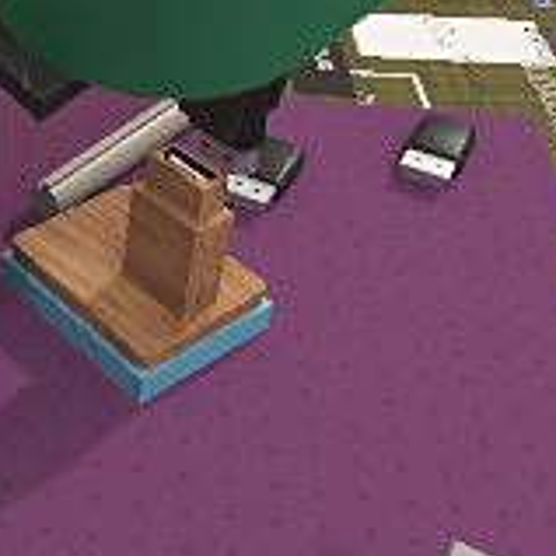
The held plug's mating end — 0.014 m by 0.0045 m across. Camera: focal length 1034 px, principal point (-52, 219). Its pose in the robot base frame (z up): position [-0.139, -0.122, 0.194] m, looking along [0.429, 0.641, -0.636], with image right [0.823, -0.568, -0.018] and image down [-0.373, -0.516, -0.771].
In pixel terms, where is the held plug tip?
(224, 160)
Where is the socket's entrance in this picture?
(188, 165)
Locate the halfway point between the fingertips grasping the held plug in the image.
(227, 105)
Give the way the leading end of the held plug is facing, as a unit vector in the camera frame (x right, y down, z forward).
[0.16, 0.69, 0.70]
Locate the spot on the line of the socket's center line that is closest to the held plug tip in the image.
(192, 136)
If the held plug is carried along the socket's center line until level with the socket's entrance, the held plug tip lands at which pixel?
(218, 189)
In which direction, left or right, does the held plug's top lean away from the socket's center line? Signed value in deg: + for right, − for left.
-6.0
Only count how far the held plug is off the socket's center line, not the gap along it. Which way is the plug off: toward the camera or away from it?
Toward the camera, 7.3 mm.
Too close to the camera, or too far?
Too close.
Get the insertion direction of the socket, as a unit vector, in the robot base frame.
[0.00, 0.00, -1.00]
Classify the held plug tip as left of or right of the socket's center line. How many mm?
Right, 7.5 mm
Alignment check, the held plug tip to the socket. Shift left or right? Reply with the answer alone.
Left
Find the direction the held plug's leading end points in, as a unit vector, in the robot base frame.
[0.17, 0.01, -0.98]
